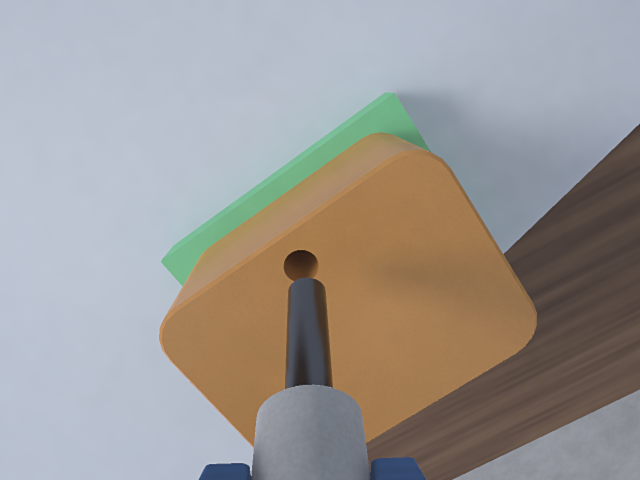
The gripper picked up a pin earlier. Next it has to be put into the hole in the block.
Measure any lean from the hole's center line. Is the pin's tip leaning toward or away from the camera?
It's leaning toward the camera.
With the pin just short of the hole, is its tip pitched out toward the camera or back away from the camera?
Out toward the camera
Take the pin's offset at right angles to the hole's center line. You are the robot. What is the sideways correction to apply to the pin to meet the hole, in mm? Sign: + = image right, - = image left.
-1.2 mm
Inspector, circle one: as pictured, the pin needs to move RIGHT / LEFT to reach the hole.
Left
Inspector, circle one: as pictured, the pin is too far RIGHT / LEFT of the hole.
Right
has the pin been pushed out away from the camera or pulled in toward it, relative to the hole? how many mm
pushed out away from the camera, 1.4 mm
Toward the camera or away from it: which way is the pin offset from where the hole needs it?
Away
